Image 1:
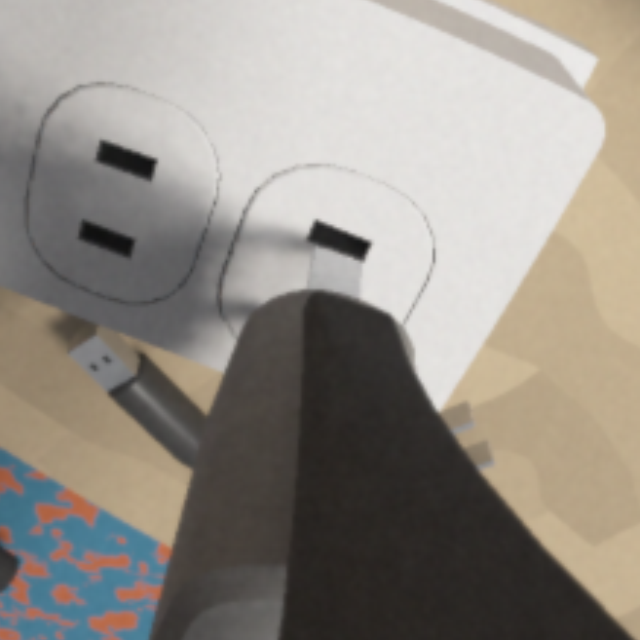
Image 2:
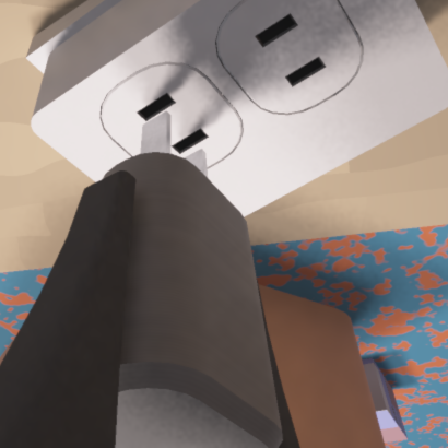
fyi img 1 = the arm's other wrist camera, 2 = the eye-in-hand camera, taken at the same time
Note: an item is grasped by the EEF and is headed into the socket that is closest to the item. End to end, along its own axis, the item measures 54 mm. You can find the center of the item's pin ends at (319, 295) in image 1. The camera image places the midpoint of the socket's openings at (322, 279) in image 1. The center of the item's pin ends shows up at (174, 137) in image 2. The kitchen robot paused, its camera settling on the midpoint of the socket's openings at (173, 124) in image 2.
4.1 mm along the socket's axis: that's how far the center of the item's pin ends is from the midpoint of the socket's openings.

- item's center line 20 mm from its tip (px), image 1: (304, 401)
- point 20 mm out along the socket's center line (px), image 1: (302, 367)
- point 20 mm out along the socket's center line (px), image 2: (182, 195)
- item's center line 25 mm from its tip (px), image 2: (175, 236)
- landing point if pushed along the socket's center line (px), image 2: (173, 125)
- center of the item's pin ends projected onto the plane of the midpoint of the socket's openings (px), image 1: (322, 279)
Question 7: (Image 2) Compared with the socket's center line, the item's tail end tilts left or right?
left
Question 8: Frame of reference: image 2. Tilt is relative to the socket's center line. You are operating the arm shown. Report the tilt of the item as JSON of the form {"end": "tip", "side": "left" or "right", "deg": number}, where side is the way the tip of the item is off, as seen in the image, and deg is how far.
{"end": "tip", "side": "right", "deg": 4}
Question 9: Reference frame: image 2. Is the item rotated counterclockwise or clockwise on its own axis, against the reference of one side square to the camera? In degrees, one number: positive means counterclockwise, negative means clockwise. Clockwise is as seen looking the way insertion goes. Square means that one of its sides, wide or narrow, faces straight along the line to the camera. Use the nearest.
36
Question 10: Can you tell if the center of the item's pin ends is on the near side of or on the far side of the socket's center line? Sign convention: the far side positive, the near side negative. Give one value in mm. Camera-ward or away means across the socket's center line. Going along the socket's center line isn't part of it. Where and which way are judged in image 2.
0
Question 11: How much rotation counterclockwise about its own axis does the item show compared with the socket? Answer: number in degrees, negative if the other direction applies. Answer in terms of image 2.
0
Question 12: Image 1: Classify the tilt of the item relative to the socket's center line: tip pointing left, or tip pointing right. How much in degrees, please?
2 degrees left
